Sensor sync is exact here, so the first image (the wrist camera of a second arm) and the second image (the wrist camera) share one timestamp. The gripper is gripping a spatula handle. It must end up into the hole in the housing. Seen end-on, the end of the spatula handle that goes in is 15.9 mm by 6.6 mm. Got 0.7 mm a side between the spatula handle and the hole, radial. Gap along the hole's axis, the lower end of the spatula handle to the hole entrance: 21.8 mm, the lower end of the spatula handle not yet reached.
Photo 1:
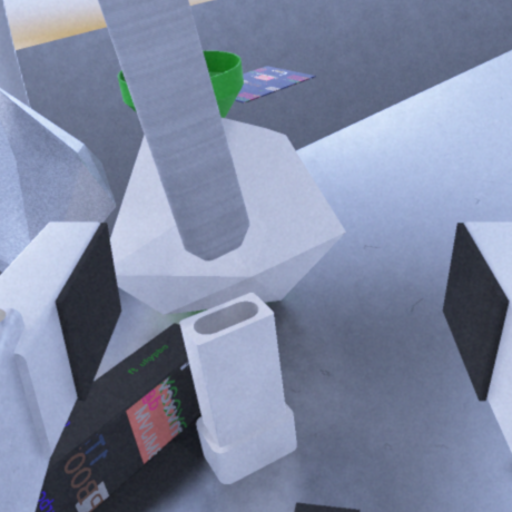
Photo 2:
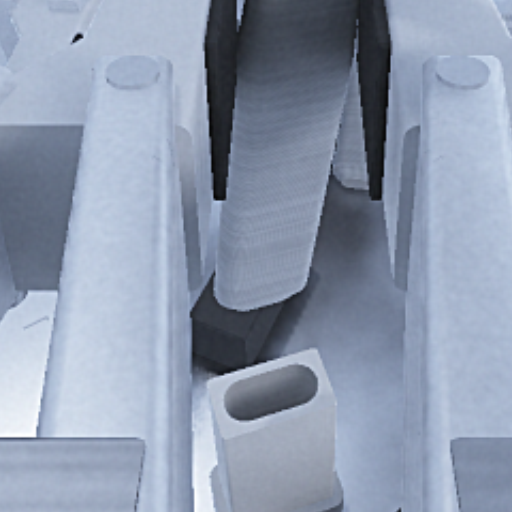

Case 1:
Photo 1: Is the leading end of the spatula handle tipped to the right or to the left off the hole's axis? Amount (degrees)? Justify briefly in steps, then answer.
Leading end at (222, 251)
50 mm back along its center line: (148, 12)
If it were straight, that would be at (180, 8)
The difference has a component of 33.0 px to the left
At about 5.65 px/mm, that's 33.0 / 5.65 = 5.8 mm
Its tail end leans asin(5.8 / 50) = 7° that way, so its leading end points to the right
=> 7° right

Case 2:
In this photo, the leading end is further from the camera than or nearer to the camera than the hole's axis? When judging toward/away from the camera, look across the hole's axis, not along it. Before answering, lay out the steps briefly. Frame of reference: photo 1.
Photo 1: leading end at (222, 251), hole at (226, 317)
Photo 2: leading end at (259, 296), hole at (271, 392)
Let g be the gap along the axis, d the offset away from photo 1's camera, and s the offset to the right in photo 1
s ≈ 1.7 mm
In photo 1 it looks 14.7 mm out along the axis: 0.81 g + 0.59 d = 14.7
In photo 2 it looks 15.2 mm out along the axis: 0.49 g - 0.87 d + 0.09 s = 15.2
Solving: g = 21.8 mm, d = -5.0 mm
=> nearer

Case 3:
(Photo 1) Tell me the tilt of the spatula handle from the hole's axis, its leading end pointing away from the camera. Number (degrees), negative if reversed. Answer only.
-4

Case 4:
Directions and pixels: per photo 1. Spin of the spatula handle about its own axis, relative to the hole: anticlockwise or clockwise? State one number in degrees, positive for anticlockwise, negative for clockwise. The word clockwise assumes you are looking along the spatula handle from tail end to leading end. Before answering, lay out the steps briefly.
Across its leading end, its midline runs from (203, 260) to (240, 242)
Matched to the hole, that would run from (203, 259) to (240, 242)
So it's rolled about 2° anticlockwise
=> 2

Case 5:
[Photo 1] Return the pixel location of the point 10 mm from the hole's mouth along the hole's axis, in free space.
(220, 284)

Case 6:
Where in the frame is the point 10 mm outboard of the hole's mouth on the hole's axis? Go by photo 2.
(269, 361)

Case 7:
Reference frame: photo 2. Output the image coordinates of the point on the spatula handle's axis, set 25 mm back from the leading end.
(272, 208)

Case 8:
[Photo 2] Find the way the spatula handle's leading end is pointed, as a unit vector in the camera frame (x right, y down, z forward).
[-0.10, 0.71, 0.69]

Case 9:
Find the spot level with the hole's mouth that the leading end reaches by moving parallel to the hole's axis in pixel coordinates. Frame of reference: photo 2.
(263, 366)

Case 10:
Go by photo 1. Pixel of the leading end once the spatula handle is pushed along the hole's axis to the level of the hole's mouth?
(235, 328)

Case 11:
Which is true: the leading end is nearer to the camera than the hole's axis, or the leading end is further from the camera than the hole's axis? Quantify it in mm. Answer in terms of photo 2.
5.2 mm further
